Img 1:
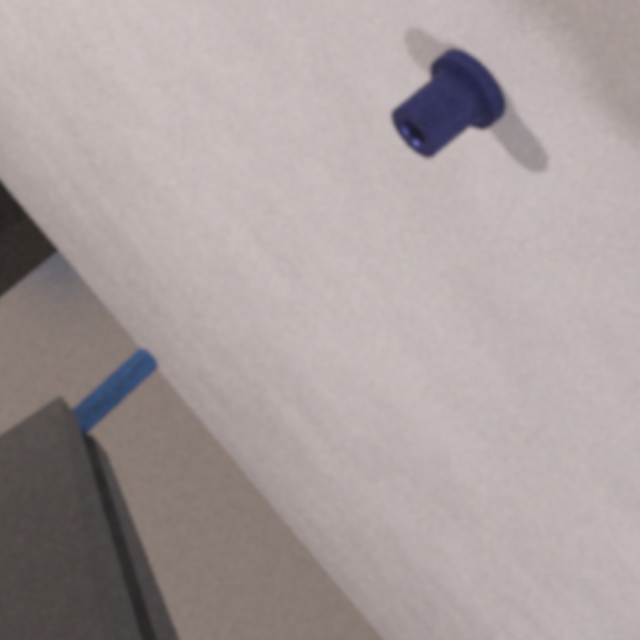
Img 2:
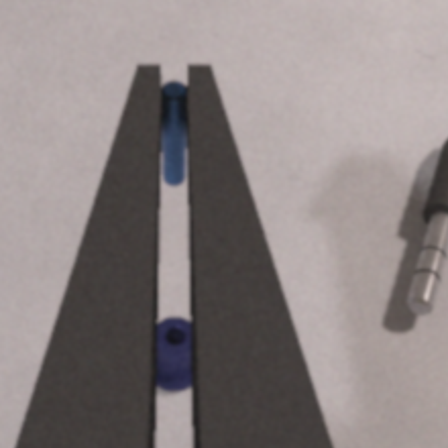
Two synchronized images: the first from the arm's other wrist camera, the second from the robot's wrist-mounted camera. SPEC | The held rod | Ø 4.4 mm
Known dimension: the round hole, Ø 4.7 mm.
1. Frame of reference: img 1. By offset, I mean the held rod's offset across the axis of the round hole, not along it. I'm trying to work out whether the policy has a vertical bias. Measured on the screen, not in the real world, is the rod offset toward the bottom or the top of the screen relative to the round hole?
Bottom
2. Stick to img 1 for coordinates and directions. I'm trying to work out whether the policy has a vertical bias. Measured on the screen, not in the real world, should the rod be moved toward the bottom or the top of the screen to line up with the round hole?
Top
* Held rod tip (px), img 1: (150, 356)
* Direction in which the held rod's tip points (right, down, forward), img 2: [0.00, 0.66, 0.75]
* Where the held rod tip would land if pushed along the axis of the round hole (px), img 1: (421, 136)
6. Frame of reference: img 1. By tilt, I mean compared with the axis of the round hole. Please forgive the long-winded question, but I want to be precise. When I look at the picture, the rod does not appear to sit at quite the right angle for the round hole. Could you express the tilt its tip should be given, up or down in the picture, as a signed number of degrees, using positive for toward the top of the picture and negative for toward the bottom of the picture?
-3°
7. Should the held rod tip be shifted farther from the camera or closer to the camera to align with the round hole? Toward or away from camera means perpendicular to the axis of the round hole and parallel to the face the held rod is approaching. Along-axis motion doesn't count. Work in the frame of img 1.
Farther
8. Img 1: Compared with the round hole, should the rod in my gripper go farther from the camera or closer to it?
It should go farther from the camera.
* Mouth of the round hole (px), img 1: (413, 133)
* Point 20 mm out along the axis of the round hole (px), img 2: (175, 282)
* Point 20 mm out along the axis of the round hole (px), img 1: (316, 212)
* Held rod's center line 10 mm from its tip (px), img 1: (104, 398)
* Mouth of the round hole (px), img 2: (175, 335)
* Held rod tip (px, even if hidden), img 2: (174, 178)
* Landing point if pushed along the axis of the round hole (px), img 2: (172, 342)
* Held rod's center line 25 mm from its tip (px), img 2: (174, 95)
